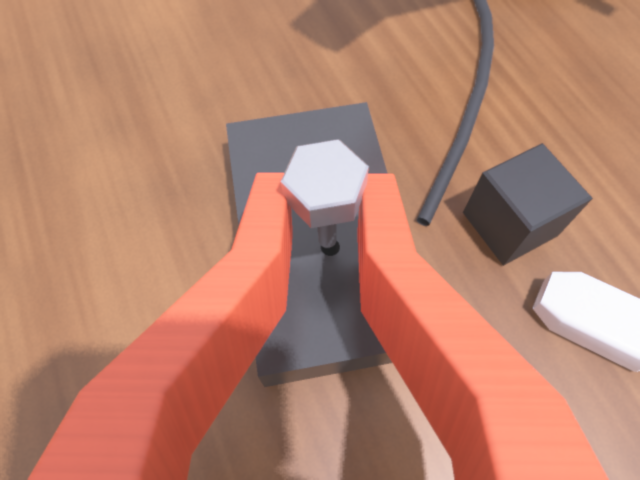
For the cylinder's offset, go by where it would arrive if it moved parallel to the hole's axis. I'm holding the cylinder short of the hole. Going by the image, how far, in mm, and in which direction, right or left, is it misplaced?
0.7 mm, left
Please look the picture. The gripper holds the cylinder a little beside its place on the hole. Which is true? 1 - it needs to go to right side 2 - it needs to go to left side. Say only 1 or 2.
1
